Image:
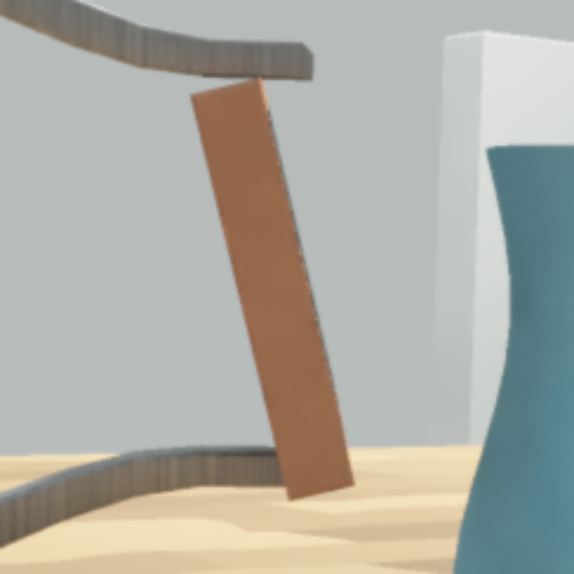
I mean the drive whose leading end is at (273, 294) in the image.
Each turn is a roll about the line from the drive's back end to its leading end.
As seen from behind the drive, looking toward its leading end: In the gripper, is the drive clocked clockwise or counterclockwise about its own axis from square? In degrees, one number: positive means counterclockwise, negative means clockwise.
-15

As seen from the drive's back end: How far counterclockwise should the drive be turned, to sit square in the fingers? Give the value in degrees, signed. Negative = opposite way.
+15

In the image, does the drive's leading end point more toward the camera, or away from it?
Toward

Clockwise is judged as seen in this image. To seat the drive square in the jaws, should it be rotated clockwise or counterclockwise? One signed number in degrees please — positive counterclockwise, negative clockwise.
-15

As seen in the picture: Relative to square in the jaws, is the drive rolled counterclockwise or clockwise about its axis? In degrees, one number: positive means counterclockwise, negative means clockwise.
+15
